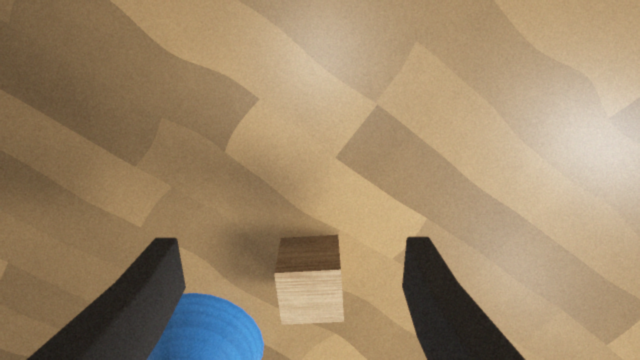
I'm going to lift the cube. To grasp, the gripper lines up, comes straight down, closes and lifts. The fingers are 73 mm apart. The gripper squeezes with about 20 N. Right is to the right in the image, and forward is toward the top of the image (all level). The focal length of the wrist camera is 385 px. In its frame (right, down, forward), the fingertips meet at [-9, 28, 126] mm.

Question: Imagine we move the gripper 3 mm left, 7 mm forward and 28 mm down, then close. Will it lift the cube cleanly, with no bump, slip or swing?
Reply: No
